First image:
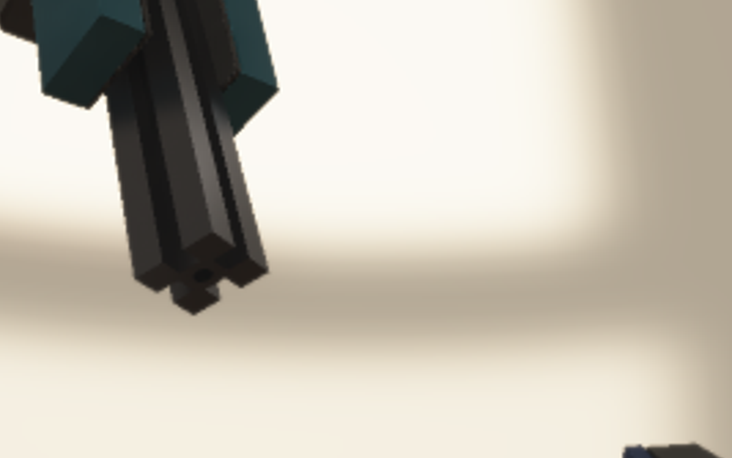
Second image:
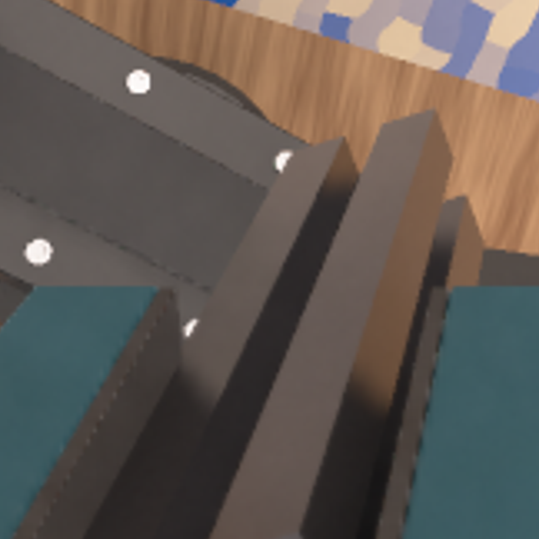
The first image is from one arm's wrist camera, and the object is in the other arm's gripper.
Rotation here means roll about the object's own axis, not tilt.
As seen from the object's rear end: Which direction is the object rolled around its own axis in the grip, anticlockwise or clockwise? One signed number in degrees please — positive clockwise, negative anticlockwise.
-18
